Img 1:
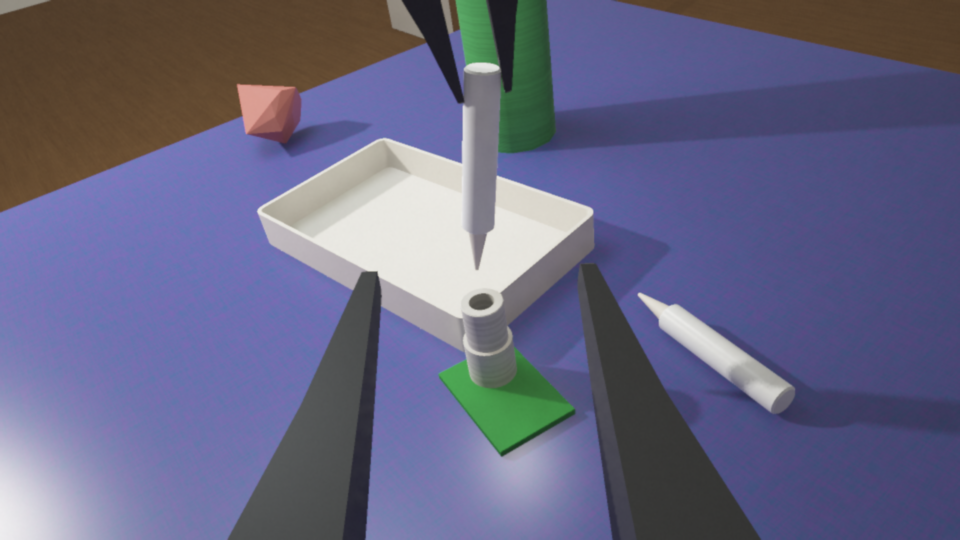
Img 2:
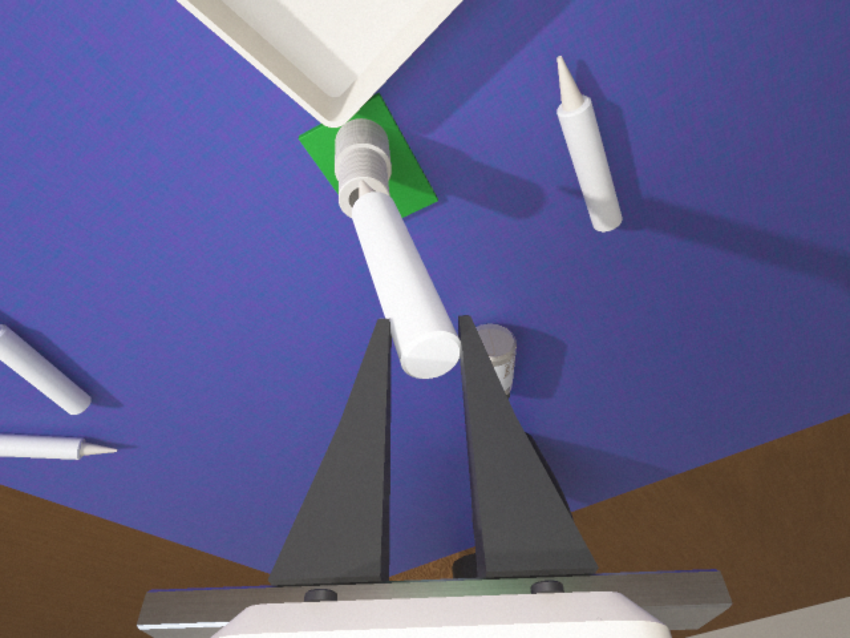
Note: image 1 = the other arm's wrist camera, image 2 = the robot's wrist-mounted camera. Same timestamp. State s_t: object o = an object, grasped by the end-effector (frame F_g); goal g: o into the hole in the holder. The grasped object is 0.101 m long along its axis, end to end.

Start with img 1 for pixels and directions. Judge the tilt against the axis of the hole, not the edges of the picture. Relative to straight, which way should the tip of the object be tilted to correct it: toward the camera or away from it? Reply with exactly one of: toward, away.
away
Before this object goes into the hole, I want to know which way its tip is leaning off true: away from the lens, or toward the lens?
Toward the lens
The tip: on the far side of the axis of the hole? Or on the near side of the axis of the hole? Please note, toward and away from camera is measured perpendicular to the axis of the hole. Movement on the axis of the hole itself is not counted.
Far side
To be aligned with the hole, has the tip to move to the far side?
No
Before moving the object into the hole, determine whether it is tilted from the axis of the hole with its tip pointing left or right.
Left
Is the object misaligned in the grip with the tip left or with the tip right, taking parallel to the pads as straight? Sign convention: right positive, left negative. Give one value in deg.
-14
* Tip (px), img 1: x=476, y=269
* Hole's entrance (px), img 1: x=481, y=301
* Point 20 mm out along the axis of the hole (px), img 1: x=476, y=269
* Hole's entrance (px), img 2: x=364, y=200
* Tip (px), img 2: x=362, y=182
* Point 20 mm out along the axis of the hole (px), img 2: x=365, y=228
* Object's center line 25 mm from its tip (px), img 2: x=374, y=212
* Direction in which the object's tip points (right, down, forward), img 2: [-0.26, -0.62, 0.74]
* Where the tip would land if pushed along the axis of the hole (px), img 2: x=361, y=169
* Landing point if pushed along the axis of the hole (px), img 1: x=479, y=283
